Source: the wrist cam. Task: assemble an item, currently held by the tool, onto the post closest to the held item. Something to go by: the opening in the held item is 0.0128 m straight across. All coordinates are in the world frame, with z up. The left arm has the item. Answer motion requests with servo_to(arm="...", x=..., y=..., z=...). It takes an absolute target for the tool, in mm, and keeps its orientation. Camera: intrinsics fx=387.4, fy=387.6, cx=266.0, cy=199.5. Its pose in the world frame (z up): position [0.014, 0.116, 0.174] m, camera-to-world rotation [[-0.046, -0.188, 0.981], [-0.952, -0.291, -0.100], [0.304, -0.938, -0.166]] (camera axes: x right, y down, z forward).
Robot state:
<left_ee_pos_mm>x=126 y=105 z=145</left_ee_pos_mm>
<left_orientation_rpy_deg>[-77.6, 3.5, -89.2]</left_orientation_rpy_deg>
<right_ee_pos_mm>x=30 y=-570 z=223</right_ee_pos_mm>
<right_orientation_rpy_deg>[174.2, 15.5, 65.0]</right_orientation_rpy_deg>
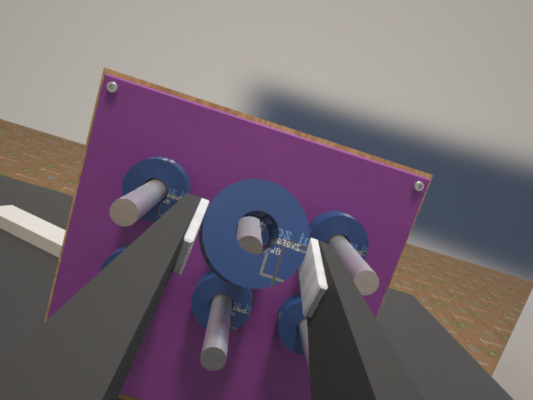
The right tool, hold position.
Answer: servo_to(arm="right", x=30, y=-570, z=223)
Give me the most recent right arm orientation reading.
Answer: [174.2, 15.5, 65.0]
